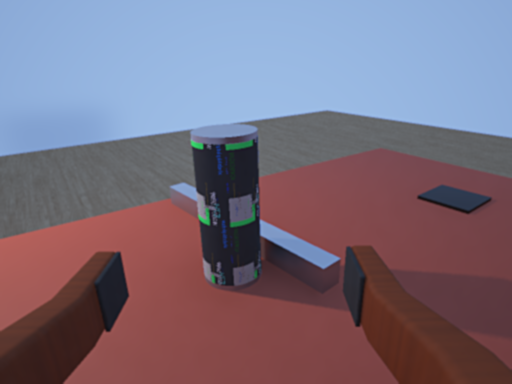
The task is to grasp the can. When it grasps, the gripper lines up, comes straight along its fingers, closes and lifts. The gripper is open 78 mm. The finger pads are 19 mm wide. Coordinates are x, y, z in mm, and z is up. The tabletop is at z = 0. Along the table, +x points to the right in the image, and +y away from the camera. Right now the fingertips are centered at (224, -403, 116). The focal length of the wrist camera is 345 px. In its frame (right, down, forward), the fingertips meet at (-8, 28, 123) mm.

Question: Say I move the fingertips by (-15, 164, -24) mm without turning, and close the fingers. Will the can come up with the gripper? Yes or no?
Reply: Yes

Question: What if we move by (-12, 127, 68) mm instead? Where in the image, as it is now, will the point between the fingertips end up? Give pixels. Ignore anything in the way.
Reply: (222, 63)

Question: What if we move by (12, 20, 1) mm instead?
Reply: (266, 239)

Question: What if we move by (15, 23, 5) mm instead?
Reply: (274, 228)
